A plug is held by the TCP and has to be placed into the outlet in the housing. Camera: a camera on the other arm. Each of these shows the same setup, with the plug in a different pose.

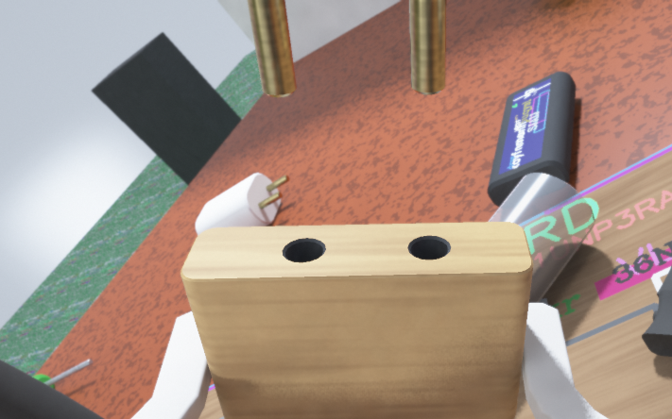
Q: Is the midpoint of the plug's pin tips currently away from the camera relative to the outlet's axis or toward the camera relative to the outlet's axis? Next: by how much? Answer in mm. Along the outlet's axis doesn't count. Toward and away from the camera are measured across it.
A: 0.0 mm
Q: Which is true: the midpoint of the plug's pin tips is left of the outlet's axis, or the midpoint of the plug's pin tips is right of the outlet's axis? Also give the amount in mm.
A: 0.0 mm
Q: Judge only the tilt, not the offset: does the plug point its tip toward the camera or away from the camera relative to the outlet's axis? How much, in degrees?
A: 0 degrees
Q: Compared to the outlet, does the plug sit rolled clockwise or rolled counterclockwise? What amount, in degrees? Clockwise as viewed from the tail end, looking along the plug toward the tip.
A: 0 degrees
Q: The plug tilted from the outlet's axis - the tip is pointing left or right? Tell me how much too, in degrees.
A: 0 degrees
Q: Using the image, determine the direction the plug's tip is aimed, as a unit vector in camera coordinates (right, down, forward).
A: [0.01, 0.79, 0.61]

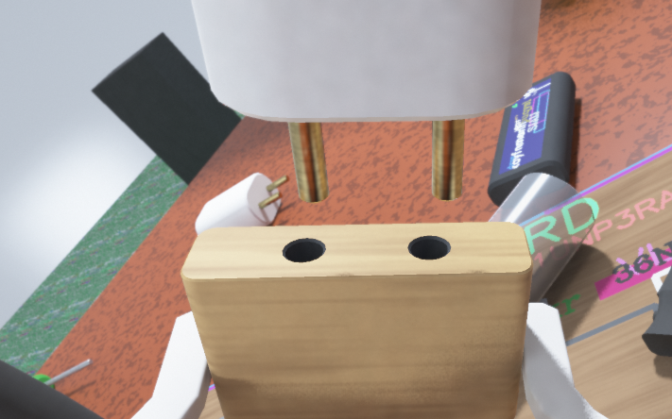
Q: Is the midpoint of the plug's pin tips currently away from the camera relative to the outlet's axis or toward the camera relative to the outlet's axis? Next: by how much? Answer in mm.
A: 0.0 mm
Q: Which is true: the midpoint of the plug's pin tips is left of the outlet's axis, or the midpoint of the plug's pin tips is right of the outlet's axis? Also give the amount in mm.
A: Right, 2.6 mm
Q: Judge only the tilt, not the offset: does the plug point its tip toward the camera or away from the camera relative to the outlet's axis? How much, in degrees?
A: Away, 2 degrees
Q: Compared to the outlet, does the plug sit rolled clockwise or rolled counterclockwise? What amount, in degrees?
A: 0 degrees
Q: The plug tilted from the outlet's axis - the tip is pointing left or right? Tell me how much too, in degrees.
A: 0 degrees
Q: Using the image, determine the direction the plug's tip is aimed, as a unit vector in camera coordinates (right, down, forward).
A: [0.00, 0.77, 0.64]

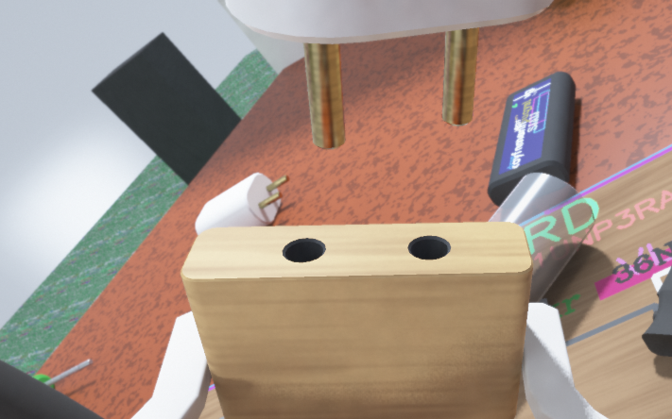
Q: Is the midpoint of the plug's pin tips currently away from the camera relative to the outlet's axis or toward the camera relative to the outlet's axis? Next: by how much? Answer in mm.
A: Away, 2.4 mm
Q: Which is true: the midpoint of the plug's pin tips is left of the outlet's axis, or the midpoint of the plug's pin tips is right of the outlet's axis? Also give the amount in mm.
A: Right, 5.1 mm
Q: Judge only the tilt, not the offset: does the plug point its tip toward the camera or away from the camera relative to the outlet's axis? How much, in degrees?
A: Away, 2 degrees
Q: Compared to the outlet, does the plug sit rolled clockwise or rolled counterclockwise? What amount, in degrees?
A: Counterclockwise, 23 degrees
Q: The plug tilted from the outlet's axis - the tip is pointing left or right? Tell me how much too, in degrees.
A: Left, 2 degrees
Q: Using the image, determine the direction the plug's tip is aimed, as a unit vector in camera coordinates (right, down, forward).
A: [-0.02, 0.77, 0.64]

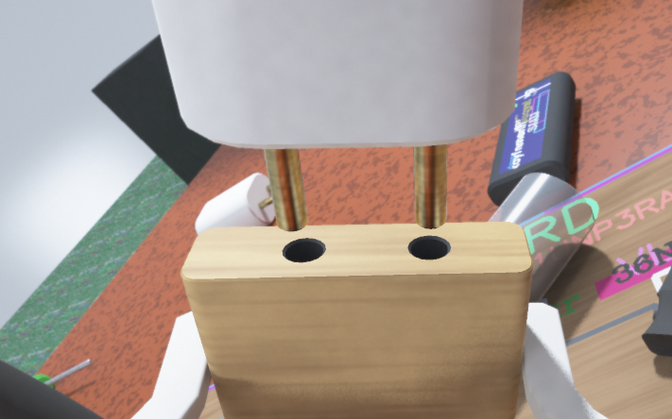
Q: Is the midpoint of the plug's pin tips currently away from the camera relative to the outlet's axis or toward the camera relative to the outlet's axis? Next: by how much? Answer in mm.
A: Toward, 5.0 mm
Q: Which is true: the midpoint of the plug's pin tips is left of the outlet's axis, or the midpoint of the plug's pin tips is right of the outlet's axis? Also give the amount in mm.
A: Left, 0.4 mm
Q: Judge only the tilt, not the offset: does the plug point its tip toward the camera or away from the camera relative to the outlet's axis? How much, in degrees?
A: 0 degrees
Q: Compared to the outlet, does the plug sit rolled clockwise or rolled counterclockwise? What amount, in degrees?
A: 0 degrees
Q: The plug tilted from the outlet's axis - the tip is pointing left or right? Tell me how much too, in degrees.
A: 0 degrees
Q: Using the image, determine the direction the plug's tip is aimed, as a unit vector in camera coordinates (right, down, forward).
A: [0.01, 0.79, 0.61]

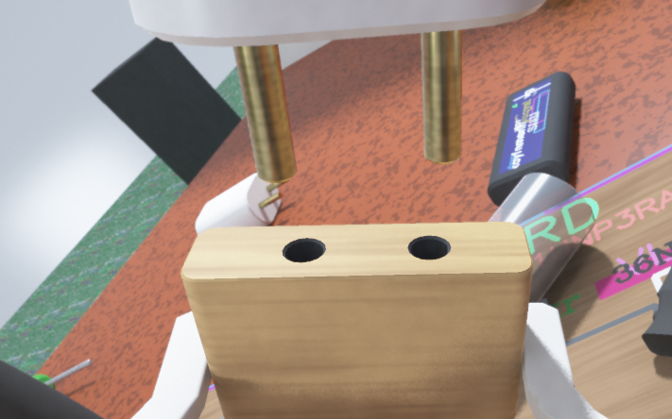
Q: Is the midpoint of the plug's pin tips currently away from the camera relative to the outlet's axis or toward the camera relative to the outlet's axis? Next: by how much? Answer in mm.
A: Toward, 14.0 mm
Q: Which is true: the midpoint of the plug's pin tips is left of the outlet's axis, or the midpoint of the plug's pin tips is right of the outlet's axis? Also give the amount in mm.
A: Right, 0.2 mm
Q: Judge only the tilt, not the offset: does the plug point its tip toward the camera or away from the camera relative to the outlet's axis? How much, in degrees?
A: Toward, 3 degrees
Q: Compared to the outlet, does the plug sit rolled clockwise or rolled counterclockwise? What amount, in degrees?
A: Counterclockwise, 11 degrees
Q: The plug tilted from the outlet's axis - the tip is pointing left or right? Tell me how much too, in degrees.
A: Right, 1 degree
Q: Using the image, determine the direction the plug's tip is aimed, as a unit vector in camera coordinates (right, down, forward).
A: [0.03, 0.82, 0.57]

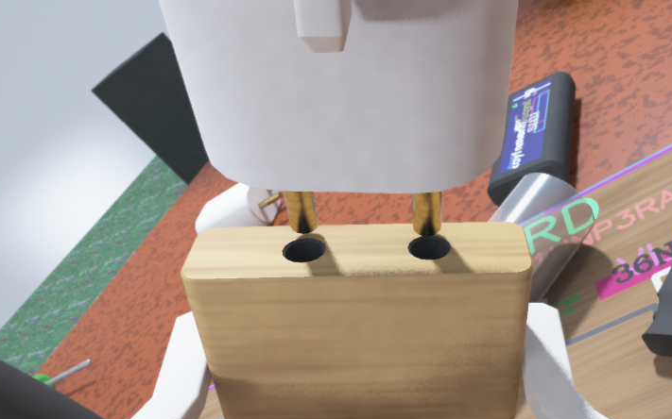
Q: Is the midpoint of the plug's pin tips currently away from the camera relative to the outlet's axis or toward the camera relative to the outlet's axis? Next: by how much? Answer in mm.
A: Away, 4.1 mm
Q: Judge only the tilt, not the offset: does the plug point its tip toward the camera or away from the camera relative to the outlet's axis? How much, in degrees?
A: Away, 10 degrees
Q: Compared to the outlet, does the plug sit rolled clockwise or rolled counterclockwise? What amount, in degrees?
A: Clockwise, 3 degrees
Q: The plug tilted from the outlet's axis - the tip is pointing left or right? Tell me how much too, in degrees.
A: Right, 1 degree
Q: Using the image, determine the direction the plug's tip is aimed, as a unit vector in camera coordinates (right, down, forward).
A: [0.00, 0.67, 0.75]

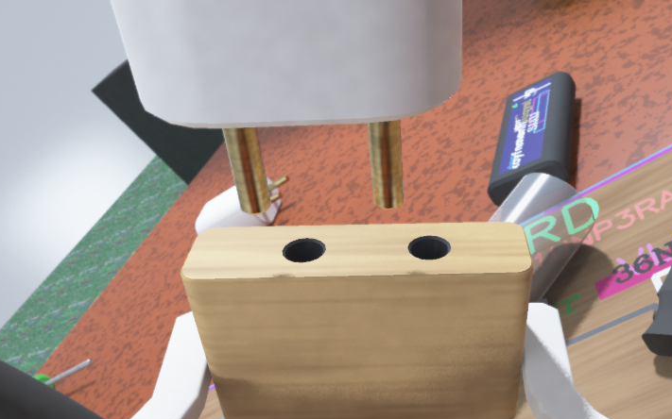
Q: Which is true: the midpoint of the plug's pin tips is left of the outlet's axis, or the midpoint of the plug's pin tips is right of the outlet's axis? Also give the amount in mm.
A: Left, 5.8 mm
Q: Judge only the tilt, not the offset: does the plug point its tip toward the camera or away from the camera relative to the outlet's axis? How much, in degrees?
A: Toward, 1 degree
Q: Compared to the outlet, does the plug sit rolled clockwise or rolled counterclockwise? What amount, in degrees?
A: 0 degrees
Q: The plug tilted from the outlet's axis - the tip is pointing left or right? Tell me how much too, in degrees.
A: Right, 1 degree
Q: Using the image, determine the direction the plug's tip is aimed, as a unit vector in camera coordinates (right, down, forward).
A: [0.03, 0.80, 0.60]

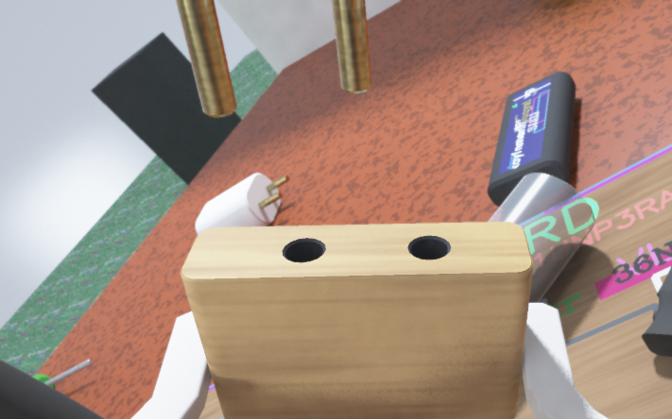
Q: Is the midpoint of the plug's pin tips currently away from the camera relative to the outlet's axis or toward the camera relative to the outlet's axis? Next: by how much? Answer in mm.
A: Away, 6.7 mm
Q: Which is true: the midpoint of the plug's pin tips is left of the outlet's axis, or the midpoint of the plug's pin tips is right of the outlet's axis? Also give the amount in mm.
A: Left, 8.4 mm
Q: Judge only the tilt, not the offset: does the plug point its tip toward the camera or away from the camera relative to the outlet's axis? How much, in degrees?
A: Toward, 1 degree
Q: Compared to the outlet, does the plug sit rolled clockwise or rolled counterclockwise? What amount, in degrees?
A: Counterclockwise, 21 degrees
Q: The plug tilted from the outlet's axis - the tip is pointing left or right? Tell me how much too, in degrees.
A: Right, 1 degree
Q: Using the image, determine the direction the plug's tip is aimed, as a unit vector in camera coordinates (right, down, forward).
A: [0.03, 0.80, 0.60]
